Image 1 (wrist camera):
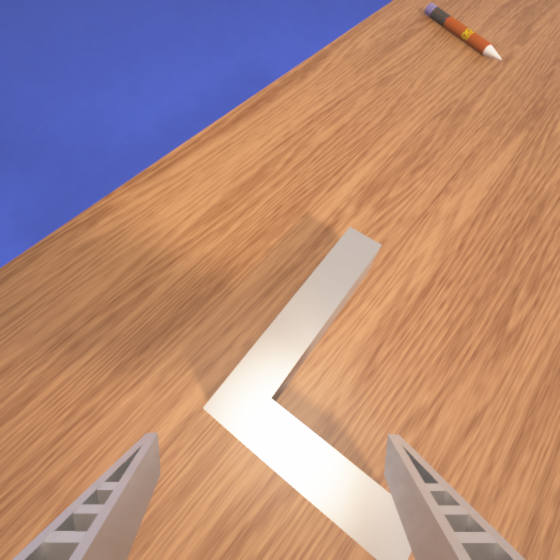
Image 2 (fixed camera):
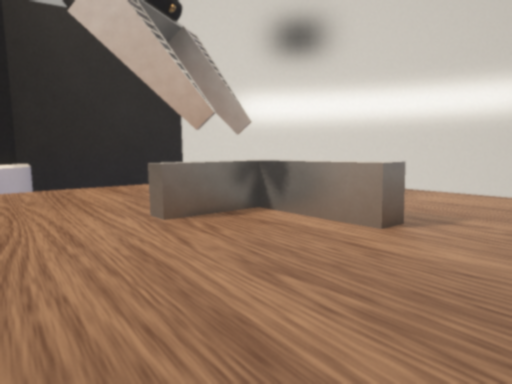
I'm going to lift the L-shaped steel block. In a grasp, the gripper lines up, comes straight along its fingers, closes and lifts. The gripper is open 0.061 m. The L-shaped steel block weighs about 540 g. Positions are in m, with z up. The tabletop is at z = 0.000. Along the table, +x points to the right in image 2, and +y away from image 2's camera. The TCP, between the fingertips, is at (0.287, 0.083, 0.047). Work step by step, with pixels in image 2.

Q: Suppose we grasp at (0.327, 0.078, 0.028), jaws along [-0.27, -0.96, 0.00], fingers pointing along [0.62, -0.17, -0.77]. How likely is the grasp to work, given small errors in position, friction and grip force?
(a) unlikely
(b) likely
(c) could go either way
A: Open fingertips: (287, 160) and (305, 157)
Their height above the table: 0.028 m
Way in: clear.
The fingers overlap it by 0.005 m from their tips.
They meet a corner or a slope.
That's too steep for friction to hold.
Answer: a
